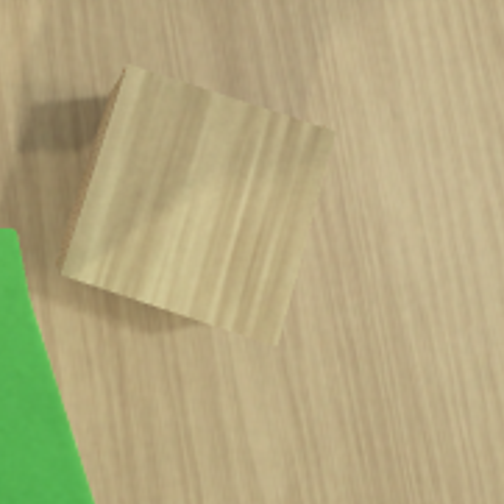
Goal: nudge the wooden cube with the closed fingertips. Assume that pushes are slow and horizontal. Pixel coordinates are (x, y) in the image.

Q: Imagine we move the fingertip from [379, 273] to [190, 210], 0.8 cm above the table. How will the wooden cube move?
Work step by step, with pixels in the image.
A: In the image, it goes mostly left.
The center of mass is at [181, 204]. Projected to the push's height, it's at [172, 205].
The push's line passes through the center of mass.
Pushing left, through the center of mass, slides it with almost no turn.
Answer: It slides along with almost no turn.
